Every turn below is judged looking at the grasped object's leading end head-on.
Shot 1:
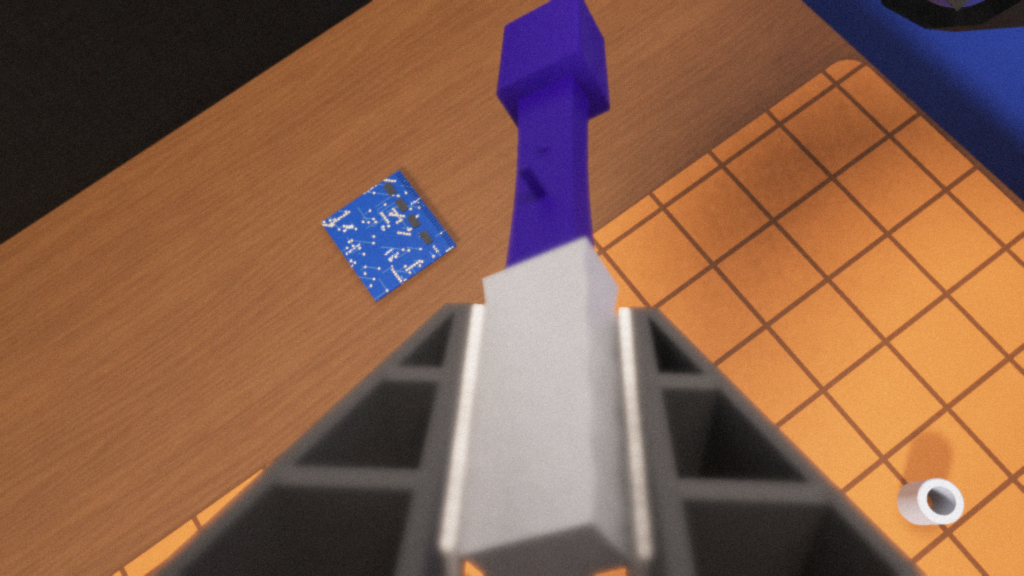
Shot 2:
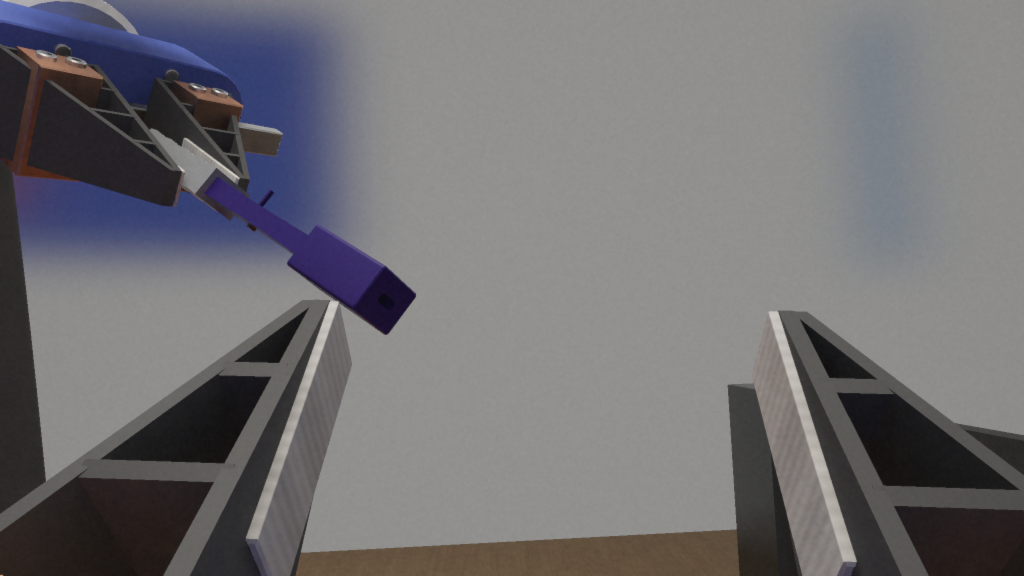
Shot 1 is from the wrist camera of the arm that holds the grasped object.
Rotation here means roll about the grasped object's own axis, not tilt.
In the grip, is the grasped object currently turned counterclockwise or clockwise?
clockwise

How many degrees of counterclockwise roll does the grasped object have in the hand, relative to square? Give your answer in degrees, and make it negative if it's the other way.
-29
